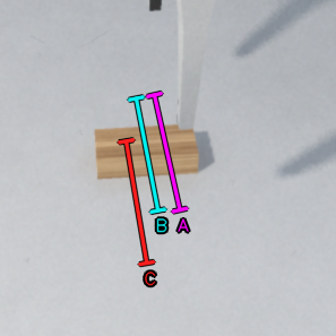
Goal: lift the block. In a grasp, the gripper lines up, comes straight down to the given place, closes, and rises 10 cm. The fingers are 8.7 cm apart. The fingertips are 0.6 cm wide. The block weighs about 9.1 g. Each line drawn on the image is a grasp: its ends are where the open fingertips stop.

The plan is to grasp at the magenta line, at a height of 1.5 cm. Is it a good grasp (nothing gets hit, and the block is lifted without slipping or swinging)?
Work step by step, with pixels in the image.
Open fingertips: [154, 94] and [179, 209]
Way in: clear.
Between the pads: nothing. They close 0.3 cm short of it.
Answer: No.
